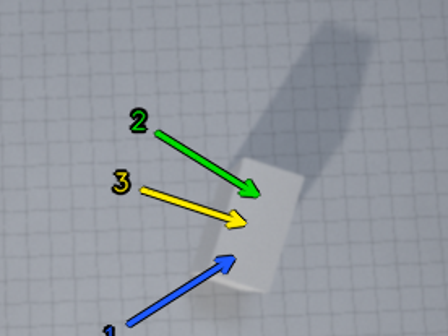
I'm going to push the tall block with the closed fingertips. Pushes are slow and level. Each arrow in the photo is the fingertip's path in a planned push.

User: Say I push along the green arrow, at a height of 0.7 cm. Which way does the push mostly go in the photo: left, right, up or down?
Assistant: right

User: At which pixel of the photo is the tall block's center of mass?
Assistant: (241, 229)

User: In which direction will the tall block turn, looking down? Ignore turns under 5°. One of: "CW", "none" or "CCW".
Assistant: CW
